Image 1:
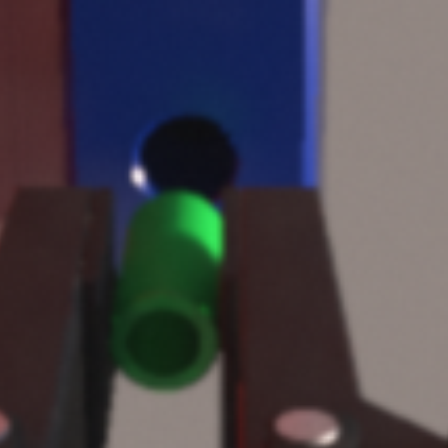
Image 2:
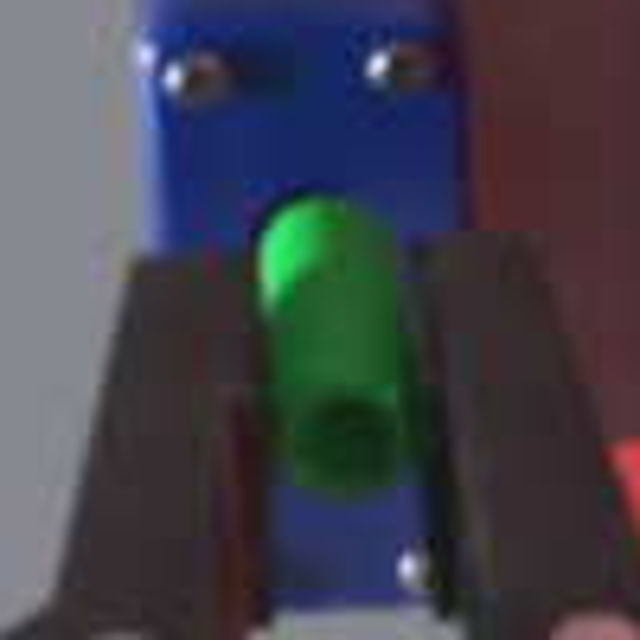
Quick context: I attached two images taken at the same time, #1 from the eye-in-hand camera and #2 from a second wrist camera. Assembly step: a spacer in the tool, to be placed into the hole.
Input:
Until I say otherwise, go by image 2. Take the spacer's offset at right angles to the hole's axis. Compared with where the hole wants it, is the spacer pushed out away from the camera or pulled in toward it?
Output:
Pulled in
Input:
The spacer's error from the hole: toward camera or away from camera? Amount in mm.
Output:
Toward camera, 4.6 mm.
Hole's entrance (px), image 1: [186, 162]
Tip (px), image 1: [175, 238]
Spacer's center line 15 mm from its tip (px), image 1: [169, 293]
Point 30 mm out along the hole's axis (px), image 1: [178, 275]
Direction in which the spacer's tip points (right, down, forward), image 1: [0.01, -0.36, 0.93]
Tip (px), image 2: [328, 256]
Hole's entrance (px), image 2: [317, 248]
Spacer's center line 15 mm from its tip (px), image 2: [336, 351]
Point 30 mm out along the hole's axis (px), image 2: [325, 426]
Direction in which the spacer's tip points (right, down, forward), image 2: [0.02, -0.37, 0.93]
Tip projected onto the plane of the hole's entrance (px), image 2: [325, 200]
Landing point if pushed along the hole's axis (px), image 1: [178, 199]
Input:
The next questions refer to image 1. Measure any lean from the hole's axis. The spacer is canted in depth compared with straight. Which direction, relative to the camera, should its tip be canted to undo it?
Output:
Toward the camera
